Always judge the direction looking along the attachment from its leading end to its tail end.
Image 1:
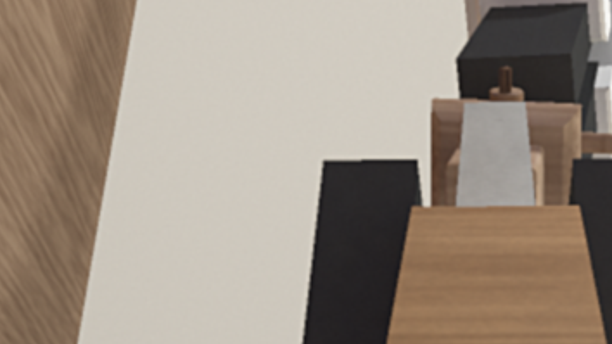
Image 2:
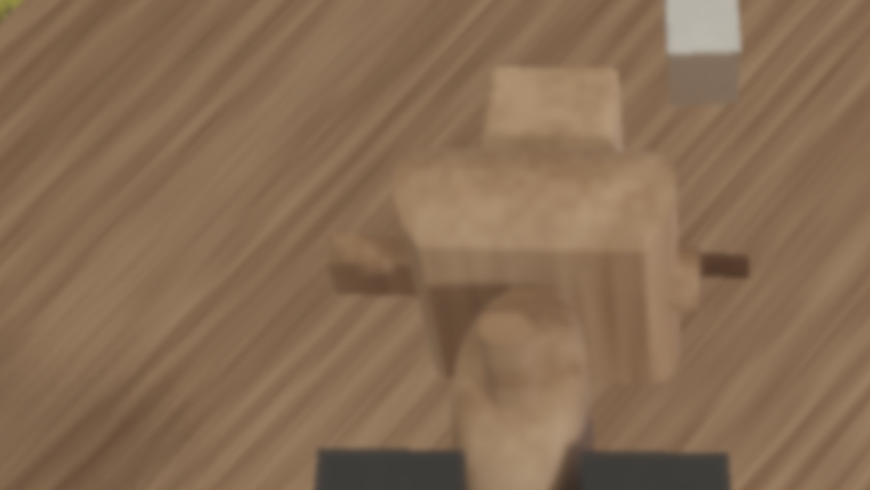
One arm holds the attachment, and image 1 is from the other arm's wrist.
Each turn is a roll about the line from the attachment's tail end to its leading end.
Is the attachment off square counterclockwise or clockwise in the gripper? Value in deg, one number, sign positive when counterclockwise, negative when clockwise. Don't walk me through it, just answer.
-5.0
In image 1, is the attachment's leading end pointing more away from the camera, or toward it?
Toward
